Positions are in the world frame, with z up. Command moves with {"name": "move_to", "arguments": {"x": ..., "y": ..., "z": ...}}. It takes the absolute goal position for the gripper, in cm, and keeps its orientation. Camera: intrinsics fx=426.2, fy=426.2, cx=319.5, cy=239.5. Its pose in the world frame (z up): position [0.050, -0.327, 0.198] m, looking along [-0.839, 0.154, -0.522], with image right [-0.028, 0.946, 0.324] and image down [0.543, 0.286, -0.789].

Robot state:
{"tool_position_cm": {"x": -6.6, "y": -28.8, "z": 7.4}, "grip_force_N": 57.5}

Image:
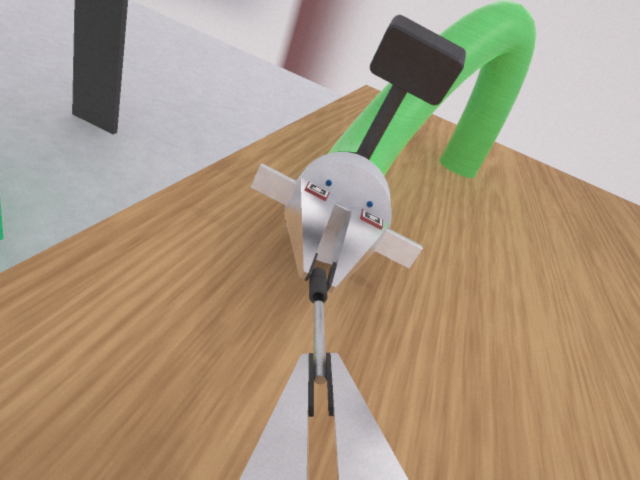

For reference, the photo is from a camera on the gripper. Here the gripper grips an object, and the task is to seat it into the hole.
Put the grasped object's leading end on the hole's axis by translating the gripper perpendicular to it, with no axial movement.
{"name": "move_to", "arguments": {"x": -6.6, "y": -28.8, "z": 7.4}}

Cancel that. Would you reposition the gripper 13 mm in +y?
{"name": "move_to", "arguments": {"x": -6.6, "y": -27.5, "z": 7.4}}
